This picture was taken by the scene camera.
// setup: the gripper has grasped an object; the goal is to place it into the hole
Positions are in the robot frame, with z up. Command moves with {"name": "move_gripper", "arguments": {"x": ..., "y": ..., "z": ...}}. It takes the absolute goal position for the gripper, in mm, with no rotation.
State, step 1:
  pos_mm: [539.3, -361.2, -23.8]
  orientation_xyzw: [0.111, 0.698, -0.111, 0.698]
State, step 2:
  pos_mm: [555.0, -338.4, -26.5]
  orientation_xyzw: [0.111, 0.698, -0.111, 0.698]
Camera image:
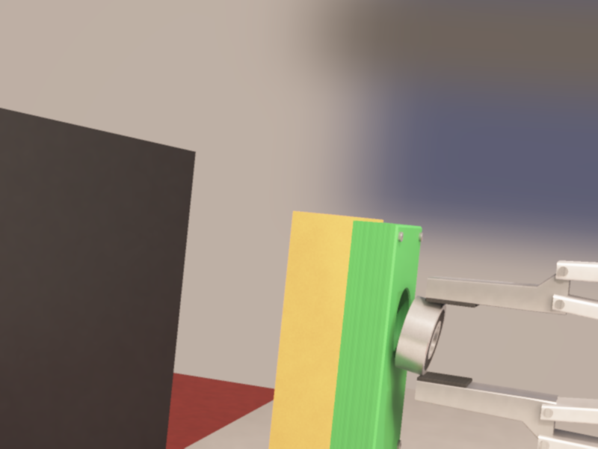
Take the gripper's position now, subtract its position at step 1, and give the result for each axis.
[15.7, 22.8, -2.7]
